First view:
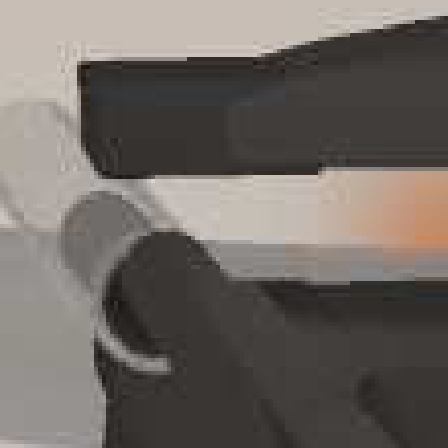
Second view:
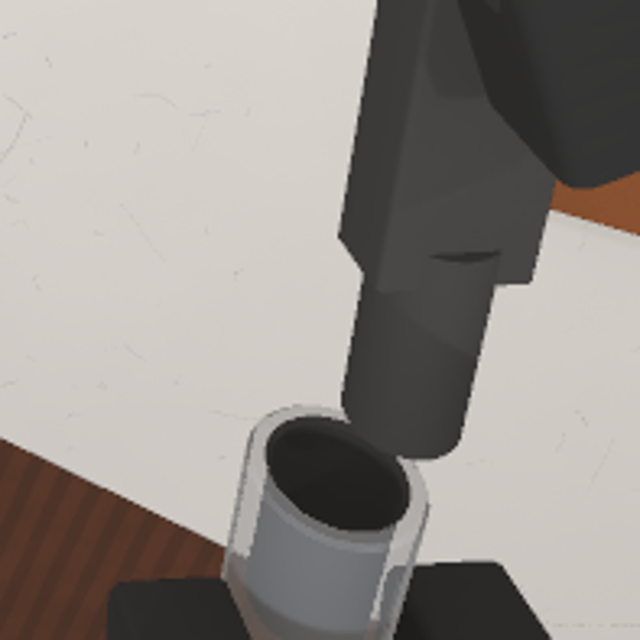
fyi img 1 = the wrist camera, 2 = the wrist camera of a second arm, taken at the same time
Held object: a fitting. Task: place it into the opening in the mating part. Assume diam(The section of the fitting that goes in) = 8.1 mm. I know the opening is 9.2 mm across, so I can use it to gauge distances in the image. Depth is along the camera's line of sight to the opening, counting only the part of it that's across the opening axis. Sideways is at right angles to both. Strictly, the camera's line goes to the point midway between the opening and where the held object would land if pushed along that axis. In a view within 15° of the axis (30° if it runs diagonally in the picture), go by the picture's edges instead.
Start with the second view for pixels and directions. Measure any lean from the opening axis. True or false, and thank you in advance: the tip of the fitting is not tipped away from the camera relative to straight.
True

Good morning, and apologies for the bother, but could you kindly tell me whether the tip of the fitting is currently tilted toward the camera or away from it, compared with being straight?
Toward

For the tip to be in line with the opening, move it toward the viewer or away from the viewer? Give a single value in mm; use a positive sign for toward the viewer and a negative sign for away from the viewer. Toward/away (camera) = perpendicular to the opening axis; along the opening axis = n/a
+3

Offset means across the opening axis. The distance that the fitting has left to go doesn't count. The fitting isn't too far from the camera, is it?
Yes, it is.

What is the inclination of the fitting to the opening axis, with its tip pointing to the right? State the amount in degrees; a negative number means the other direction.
+2.2

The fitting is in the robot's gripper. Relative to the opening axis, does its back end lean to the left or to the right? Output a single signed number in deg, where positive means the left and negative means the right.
+2.2
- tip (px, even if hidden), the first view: [167, 275]
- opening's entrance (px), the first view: [158, 301]
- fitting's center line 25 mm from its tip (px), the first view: [267, 414]
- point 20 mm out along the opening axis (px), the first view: [248, 408]
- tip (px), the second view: [399, 418]
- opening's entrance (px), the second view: [336, 471]
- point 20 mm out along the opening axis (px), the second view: [384, 274]
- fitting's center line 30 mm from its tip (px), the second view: [469, 77]
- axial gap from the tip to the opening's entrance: 5 mm
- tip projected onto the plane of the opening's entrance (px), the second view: [387, 461]
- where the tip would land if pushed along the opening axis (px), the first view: [148, 254]

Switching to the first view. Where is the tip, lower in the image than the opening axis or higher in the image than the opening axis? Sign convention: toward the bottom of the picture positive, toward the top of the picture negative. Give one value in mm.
-4
